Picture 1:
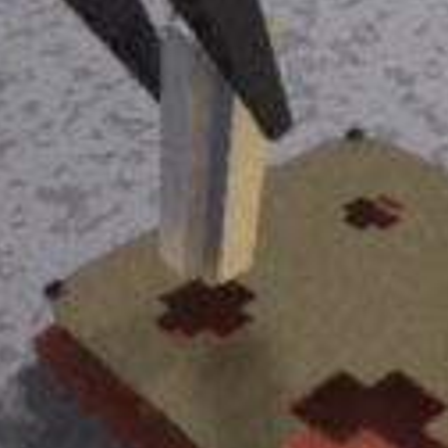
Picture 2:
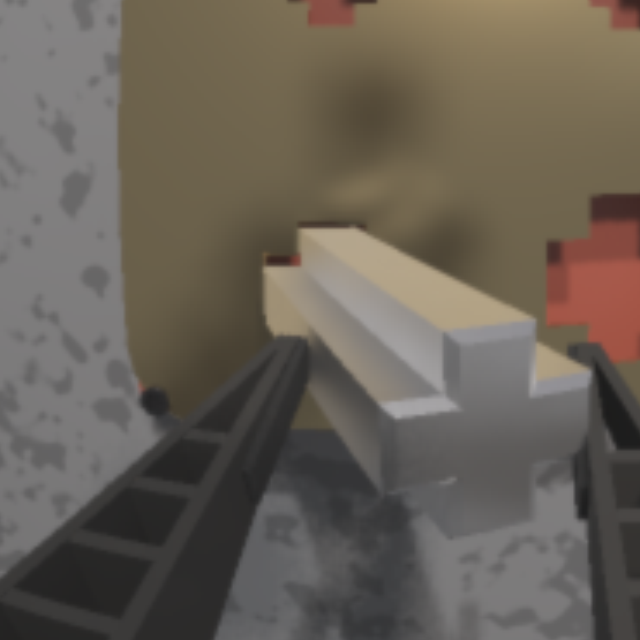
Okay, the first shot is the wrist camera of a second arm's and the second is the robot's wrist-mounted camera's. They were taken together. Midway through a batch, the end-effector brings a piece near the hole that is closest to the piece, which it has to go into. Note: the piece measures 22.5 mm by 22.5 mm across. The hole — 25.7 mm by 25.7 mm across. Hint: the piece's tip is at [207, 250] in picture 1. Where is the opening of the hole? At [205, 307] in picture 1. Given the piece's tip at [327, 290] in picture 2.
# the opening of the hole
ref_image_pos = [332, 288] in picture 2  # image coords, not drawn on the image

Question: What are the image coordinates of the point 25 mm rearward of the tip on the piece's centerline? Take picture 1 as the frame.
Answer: [212, 176]

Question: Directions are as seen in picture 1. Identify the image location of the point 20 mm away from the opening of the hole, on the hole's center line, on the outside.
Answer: [194, 244]

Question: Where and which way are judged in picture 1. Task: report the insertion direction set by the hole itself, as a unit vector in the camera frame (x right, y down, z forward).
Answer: [0.09, 0.73, 0.68]

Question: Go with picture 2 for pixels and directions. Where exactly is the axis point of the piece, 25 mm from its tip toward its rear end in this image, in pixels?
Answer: [366, 326]

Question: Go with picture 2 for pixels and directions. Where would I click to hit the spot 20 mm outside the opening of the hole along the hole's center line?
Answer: [326, 314]

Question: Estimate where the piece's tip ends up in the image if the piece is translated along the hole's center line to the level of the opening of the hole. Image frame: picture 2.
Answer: [332, 271]

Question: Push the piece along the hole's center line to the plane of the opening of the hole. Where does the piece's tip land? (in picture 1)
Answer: [216, 301]

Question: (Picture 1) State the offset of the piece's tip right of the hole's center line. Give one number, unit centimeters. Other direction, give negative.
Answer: 0.3

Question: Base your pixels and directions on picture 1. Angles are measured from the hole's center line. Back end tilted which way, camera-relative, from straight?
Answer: Toward the camera.

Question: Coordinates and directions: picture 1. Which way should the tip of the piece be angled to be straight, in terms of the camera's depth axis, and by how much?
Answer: Toward the camera, 14°

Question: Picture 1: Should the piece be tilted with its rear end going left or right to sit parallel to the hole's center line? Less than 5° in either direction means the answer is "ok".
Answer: left
